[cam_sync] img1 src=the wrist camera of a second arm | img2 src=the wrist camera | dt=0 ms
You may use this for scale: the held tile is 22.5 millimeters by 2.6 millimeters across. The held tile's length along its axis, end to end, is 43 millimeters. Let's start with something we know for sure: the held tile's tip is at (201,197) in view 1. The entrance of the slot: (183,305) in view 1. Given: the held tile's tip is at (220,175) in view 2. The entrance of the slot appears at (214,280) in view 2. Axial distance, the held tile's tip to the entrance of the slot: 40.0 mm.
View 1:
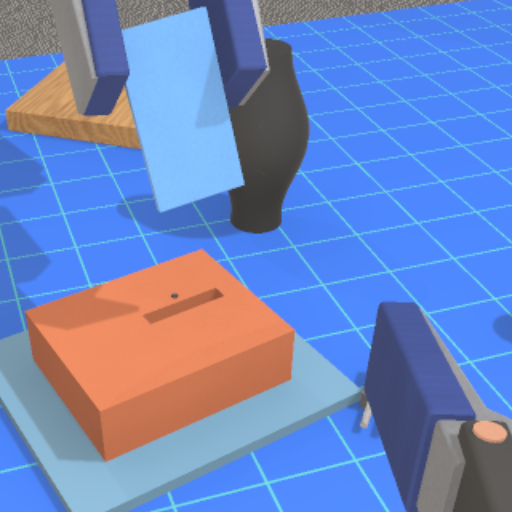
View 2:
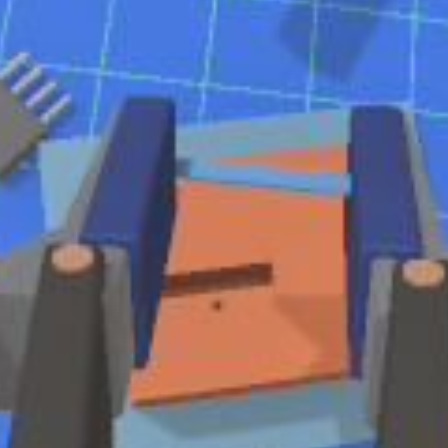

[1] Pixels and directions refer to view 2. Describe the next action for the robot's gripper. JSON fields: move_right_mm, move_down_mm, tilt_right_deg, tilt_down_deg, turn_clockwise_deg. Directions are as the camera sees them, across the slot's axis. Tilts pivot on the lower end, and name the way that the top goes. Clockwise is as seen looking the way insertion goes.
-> {"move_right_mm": 1.4, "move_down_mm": 10.0, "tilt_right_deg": -7, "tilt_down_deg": -17, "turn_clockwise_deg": -12}
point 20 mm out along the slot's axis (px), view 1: (182,246)
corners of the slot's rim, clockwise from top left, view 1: (142,315), (215,287), (224,295), (150,324)
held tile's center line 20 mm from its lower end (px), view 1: (182,118)
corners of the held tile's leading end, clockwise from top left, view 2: (156,161), (284,175), (282,190), (154,176)
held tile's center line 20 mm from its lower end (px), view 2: (242,176)
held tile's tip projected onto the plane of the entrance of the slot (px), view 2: (208,232)
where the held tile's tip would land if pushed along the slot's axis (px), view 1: (201,324)
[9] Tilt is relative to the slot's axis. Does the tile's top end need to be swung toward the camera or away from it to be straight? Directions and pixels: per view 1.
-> The top end needs to be swung toward the camera.
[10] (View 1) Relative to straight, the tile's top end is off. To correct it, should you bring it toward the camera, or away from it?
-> toward
